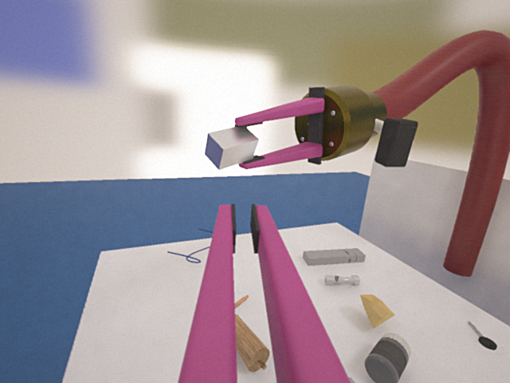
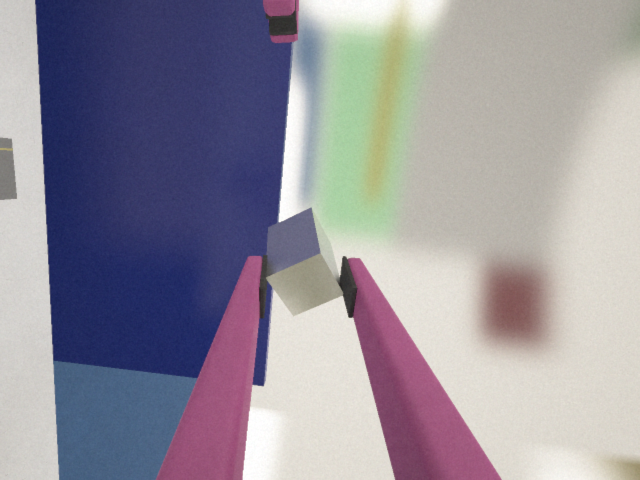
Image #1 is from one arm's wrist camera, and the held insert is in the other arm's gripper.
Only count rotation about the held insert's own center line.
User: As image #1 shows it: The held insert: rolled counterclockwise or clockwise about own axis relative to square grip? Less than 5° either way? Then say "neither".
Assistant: clockwise

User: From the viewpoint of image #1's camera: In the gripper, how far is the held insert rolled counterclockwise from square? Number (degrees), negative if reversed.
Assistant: -29.3
